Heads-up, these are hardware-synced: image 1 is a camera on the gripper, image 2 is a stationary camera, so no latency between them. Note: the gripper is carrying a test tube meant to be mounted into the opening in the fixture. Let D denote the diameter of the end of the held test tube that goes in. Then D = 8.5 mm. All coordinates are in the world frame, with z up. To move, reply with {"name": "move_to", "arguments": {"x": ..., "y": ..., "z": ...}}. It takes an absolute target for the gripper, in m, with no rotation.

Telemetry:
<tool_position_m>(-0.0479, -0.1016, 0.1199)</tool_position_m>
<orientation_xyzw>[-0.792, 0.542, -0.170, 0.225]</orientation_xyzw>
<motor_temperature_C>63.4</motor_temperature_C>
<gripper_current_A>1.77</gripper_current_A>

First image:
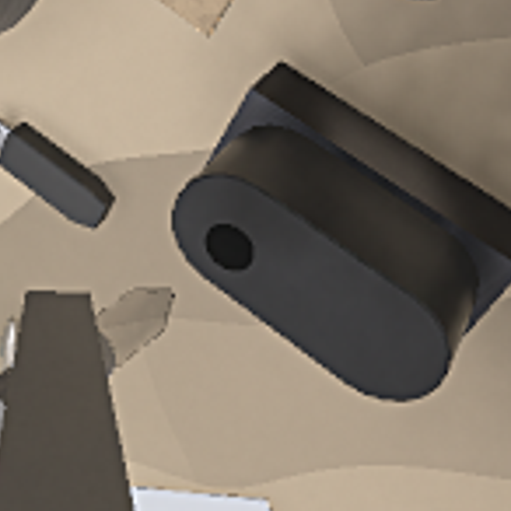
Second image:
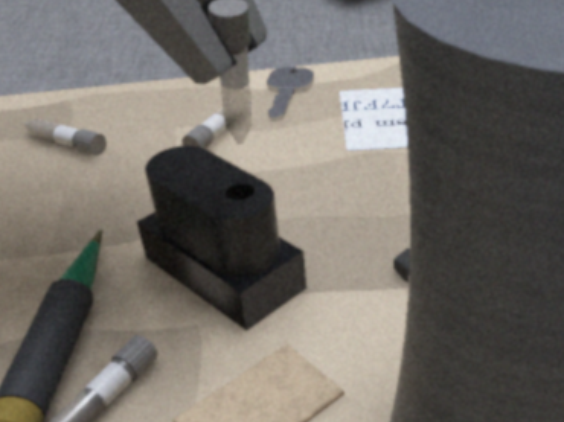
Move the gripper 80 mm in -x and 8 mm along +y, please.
{"name": "move_to", "arguments": {"x": -0.1279, "y": -0.0936, "z": 0.1199}}
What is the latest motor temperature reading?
63.4 C
